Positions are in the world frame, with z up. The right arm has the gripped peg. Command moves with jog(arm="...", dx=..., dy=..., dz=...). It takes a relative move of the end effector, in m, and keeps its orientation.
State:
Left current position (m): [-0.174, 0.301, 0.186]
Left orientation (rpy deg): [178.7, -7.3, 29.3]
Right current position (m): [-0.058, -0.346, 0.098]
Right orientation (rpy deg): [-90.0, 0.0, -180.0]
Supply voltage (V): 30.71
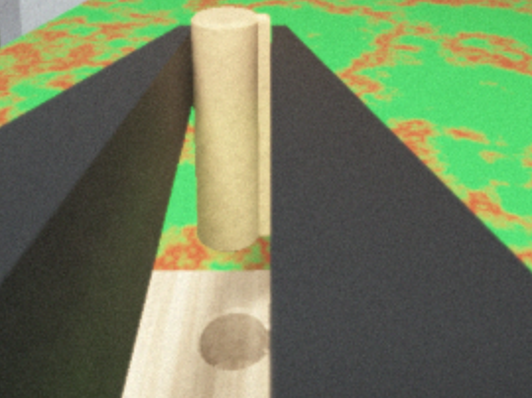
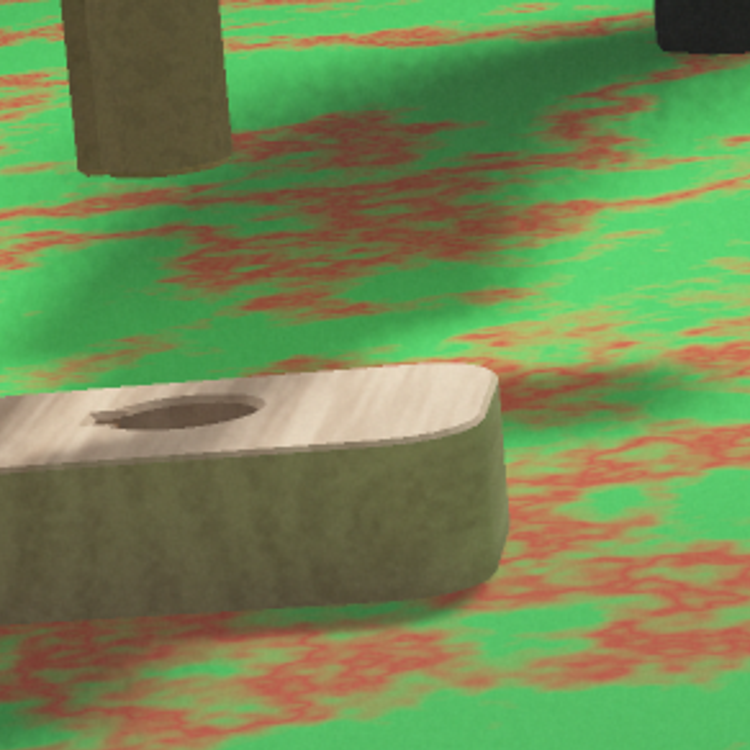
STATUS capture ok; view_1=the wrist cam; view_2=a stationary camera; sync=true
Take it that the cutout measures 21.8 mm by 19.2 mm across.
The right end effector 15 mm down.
jog(arm="right", dx=0.000, dy=0.000, dz=-0.015)
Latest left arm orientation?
[178.7, -7.3, 29.3]
